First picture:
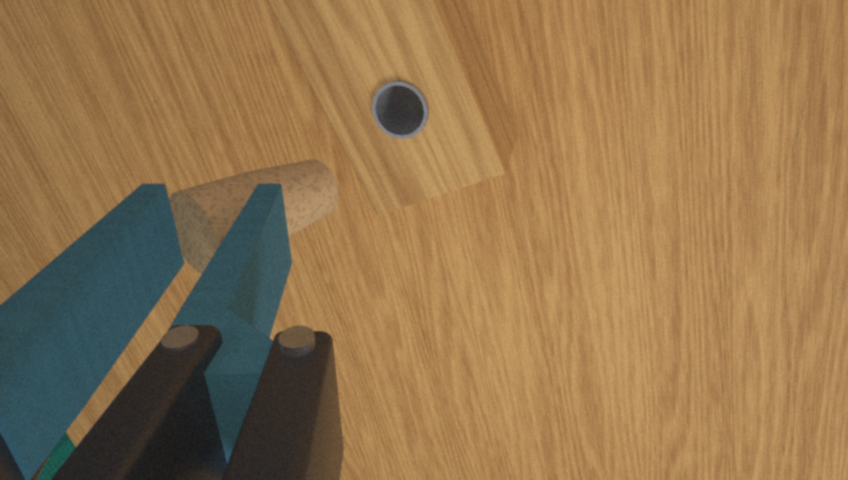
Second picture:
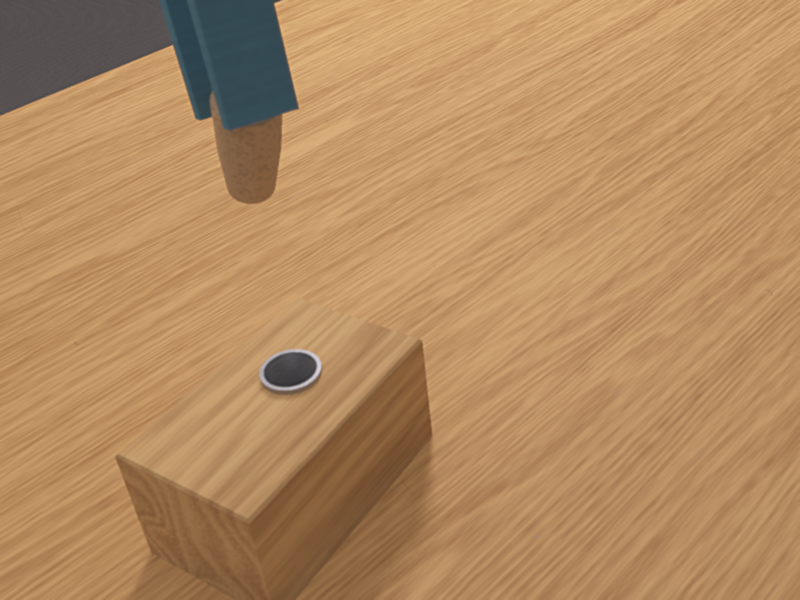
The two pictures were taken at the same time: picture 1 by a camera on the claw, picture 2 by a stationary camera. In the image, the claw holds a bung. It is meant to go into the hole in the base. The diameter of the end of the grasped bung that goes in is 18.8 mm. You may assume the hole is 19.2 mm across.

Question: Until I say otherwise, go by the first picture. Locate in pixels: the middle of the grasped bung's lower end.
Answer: (318, 186)

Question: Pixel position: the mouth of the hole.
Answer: (399, 110)

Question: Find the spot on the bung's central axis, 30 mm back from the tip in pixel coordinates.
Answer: (220, 223)

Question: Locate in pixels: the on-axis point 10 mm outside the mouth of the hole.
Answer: (391, 118)

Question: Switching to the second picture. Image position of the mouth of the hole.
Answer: (290, 369)

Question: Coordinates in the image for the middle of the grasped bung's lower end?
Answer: (251, 184)

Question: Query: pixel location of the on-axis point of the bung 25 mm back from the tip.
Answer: (248, 129)

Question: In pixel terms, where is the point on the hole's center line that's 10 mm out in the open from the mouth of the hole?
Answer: (285, 347)

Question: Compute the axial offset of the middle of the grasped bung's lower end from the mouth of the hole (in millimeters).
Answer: 75 mm

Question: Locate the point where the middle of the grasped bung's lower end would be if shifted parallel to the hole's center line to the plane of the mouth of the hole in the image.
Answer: (290, 369)

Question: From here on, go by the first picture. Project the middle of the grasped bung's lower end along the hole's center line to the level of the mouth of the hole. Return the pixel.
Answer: (399, 111)

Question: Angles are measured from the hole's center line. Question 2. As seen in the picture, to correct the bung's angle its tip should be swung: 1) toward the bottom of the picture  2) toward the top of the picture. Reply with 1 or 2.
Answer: 2

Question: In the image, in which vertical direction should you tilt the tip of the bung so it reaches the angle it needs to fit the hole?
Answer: Up

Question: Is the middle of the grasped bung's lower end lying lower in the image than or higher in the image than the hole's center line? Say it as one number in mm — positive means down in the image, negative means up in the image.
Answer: 0

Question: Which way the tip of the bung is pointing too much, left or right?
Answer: It points too much to the right.

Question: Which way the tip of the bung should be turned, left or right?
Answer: It should be turned to the left.

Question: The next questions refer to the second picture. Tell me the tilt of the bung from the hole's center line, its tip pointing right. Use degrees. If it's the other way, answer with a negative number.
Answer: -5.6

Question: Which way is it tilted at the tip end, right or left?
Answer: left
